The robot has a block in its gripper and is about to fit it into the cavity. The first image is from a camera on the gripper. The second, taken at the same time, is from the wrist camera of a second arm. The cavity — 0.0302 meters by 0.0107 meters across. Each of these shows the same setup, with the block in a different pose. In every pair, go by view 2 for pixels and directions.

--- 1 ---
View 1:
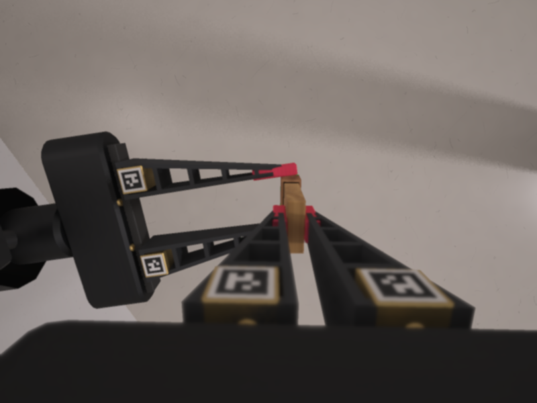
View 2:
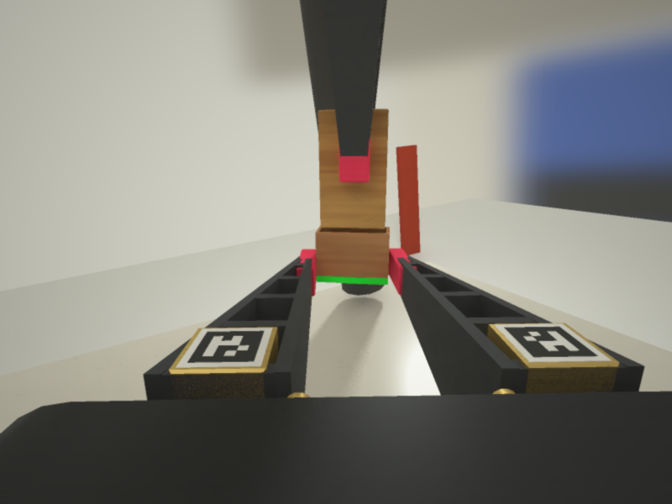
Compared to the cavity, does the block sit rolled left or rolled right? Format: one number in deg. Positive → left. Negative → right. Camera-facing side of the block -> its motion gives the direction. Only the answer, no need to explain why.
0
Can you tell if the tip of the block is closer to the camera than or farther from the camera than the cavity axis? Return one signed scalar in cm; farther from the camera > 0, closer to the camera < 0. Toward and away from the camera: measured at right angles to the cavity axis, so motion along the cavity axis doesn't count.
0.00

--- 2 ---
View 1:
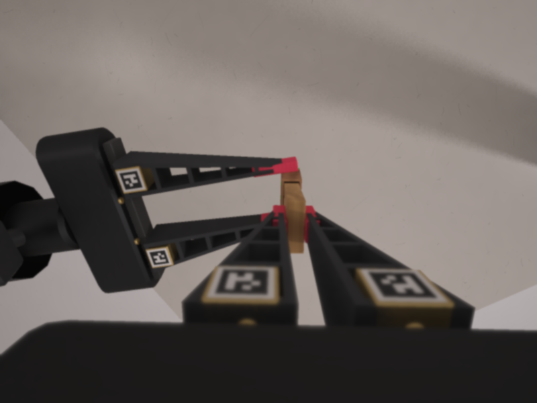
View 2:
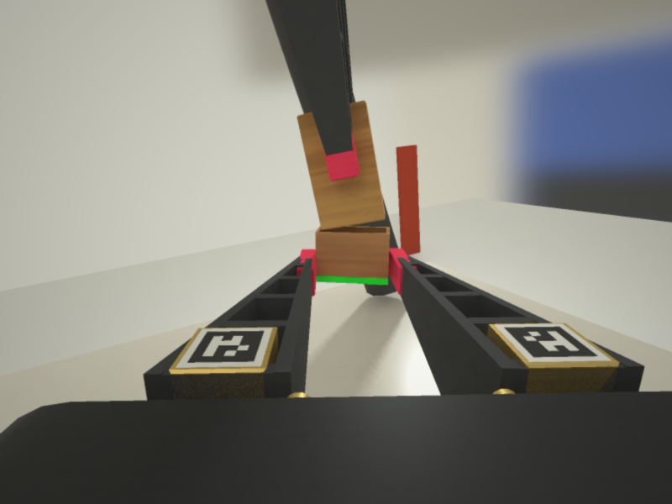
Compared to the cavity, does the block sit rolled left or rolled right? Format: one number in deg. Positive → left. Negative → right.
0
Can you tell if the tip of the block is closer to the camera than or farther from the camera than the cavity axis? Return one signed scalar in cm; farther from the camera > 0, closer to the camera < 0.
-0.03
